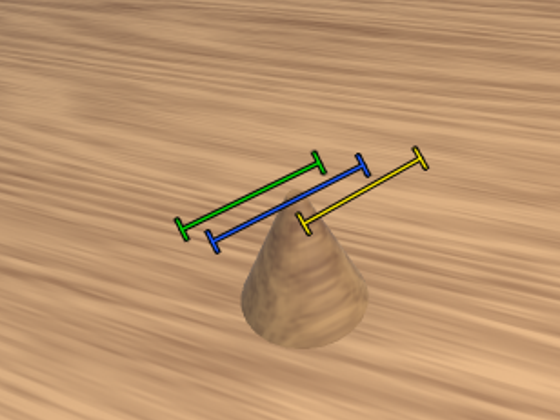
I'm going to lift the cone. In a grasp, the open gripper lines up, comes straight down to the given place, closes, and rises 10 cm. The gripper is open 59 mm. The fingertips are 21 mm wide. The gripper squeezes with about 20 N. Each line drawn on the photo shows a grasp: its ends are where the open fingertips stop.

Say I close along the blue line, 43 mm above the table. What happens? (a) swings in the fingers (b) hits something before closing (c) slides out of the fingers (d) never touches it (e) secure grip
e
